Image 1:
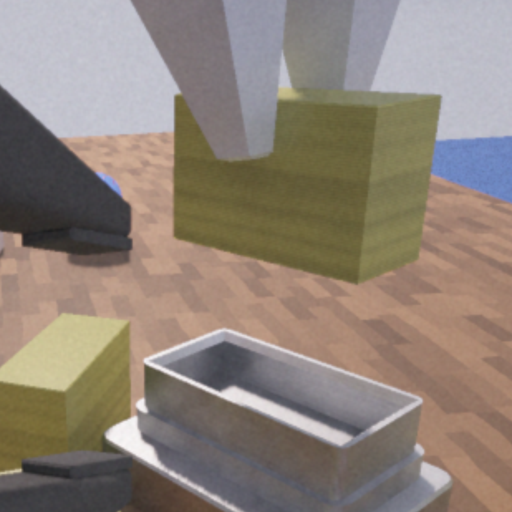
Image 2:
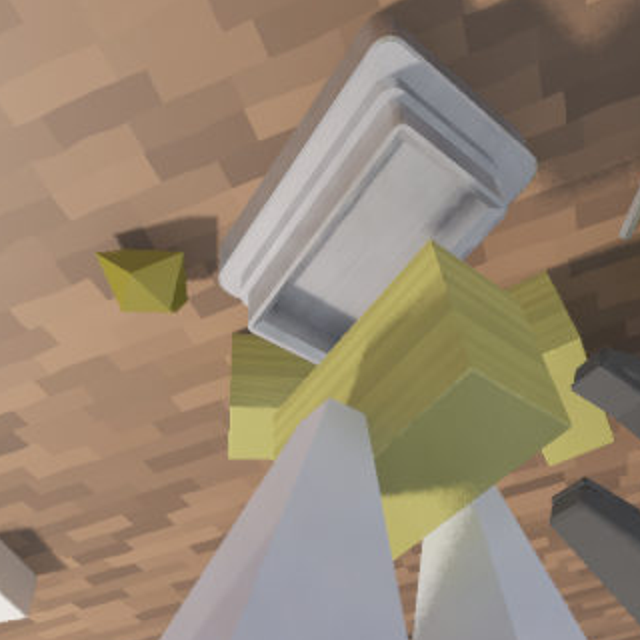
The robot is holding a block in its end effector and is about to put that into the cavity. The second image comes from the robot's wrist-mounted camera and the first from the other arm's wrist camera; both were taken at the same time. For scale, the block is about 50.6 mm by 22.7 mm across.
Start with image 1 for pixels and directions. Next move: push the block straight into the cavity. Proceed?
Yes. It's lined up and straight, so slide it straight in.
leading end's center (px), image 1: [287, 249]
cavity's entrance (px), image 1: [273, 379]
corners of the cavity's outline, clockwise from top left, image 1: [157, 361], [225, 334], [406, 399], [338, 439]
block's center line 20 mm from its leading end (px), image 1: [293, 160]
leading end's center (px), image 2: [387, 360]
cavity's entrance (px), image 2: [370, 271]
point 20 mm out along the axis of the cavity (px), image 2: [381, 323]
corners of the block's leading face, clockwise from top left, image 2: [429, 237], [517, 298], [356, 450], [273, 414]
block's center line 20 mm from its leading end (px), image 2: [401, 432]
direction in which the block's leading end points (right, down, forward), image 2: [-0.10, -0.75, 0.65]
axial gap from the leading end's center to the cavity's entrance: 33.0 mm
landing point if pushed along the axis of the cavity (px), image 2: [369, 268]
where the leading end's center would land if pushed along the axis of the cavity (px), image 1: [277, 378]
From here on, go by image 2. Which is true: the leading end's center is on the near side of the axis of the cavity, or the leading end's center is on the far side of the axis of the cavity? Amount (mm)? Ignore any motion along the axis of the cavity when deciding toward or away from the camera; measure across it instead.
0.9 mm to the near side
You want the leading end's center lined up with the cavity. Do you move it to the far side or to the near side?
far side
